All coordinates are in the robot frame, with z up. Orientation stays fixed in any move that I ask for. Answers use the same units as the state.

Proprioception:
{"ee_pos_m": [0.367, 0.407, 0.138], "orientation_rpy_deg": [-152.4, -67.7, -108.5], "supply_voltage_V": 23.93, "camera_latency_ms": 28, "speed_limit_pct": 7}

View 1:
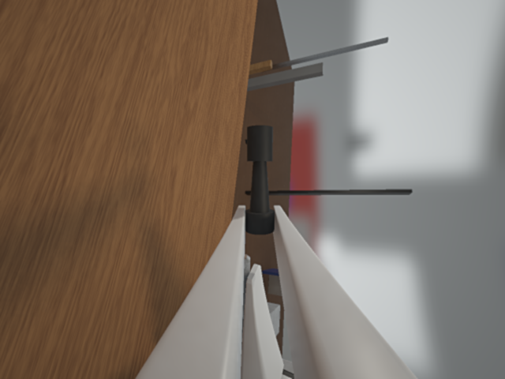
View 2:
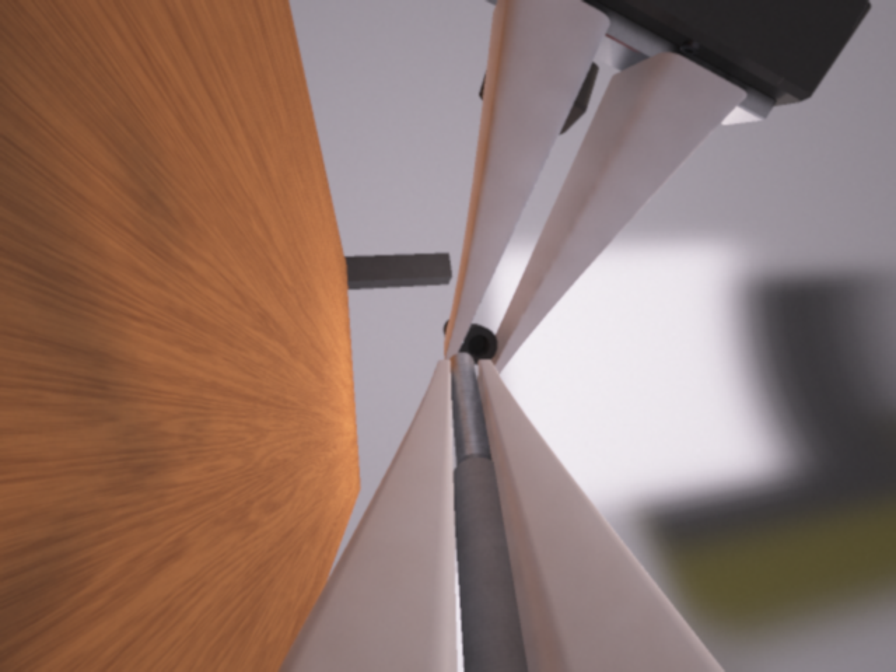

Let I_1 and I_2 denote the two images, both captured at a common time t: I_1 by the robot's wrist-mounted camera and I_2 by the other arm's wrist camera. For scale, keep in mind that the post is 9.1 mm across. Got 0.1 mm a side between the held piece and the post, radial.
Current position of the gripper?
[0.367, 0.407, 0.138]

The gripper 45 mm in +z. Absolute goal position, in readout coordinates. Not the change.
[0.367, 0.407, 0.183]

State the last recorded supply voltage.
23.93 V
